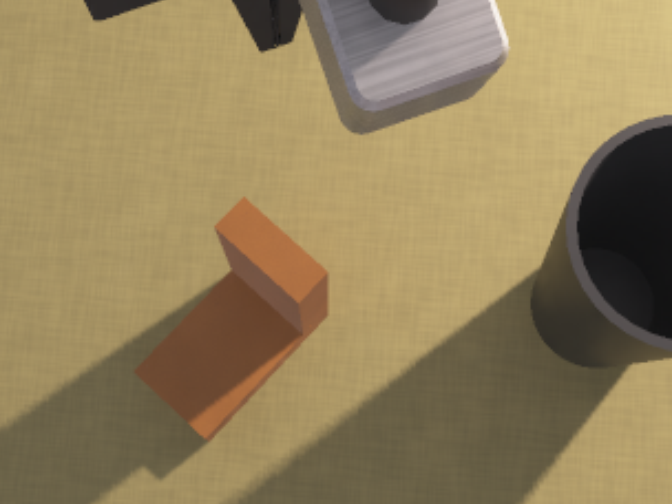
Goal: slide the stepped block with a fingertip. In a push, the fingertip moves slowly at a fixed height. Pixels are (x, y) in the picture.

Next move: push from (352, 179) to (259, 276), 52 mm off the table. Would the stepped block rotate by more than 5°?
No
